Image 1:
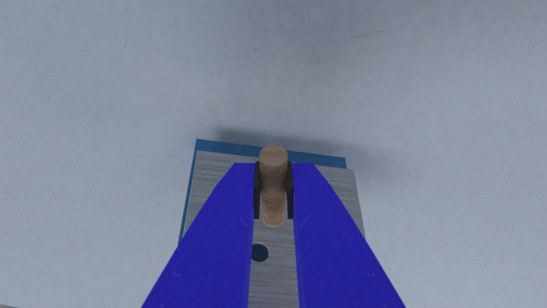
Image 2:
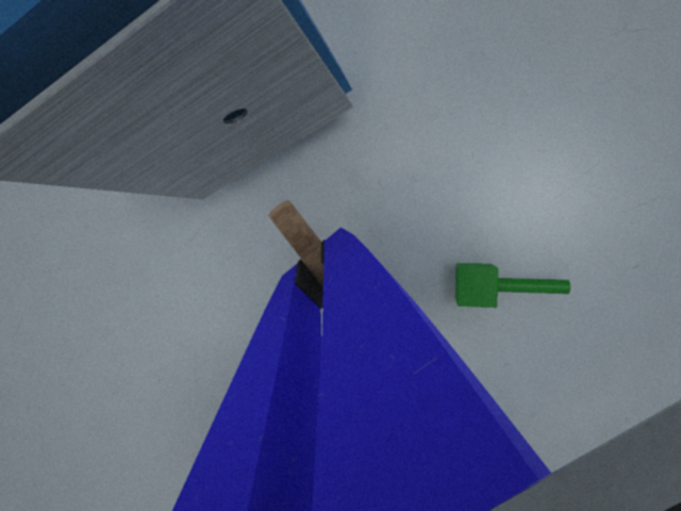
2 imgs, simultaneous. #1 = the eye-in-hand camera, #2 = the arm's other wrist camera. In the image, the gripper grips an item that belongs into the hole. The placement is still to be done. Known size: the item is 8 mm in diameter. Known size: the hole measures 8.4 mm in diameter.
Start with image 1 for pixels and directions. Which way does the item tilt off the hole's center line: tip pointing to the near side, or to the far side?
far side
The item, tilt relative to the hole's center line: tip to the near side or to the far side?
far side
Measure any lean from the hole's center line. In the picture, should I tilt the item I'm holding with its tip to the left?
Yes
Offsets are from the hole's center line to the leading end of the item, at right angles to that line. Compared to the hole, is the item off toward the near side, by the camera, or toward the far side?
Toward the near side, 3 mm.
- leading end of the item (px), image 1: (273, 217)
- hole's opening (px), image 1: (258, 252)
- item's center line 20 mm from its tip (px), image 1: (273, 182)
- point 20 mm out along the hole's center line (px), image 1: (267, 227)
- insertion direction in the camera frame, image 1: [-0.19, 0.65, 0.74]
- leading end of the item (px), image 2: (279, 208)
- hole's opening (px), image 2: (235, 117)
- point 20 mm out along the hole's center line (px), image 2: (265, 174)
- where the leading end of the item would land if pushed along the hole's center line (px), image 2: (231, 114)
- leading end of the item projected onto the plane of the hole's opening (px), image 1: (258, 259)
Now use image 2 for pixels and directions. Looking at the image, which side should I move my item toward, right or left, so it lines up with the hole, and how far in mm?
Right, 1 mm
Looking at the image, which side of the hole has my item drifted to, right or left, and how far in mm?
Left, 1 mm
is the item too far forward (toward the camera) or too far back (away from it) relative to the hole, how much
too far forward, 3 mm
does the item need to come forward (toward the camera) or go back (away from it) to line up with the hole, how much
back, 3 mm
